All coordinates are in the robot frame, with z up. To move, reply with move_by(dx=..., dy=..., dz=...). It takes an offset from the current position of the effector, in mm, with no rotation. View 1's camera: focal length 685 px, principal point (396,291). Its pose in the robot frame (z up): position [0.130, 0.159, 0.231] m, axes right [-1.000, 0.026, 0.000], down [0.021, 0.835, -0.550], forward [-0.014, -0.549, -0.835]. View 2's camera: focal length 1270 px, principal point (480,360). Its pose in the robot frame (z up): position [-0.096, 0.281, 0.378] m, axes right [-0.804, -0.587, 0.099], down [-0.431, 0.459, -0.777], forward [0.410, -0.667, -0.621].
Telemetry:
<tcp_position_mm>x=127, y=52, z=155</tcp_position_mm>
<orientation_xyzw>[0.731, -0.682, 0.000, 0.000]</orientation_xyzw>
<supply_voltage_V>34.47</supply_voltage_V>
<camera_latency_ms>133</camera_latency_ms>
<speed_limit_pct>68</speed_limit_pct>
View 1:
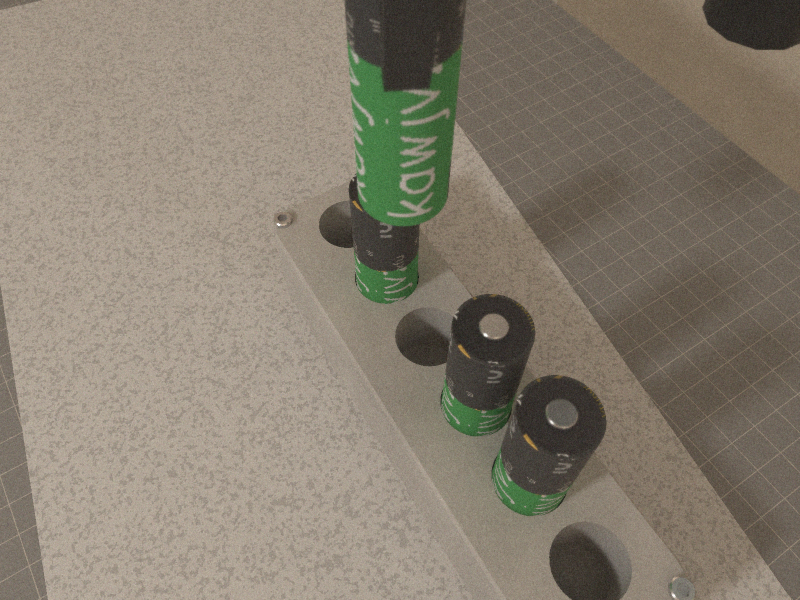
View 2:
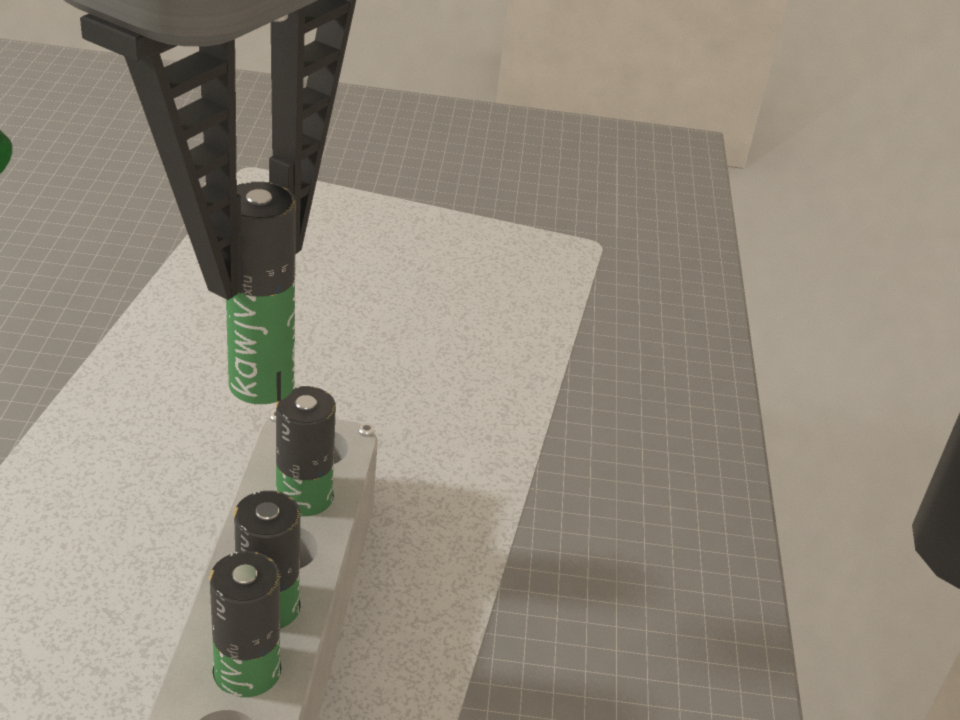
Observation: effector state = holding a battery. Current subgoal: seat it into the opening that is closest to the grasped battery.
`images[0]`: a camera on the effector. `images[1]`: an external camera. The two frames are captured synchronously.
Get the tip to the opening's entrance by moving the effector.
move_by(dx=-9, dy=-3, dz=-73)

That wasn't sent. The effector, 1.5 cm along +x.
move_by(dx=15, dy=0, dz=0)
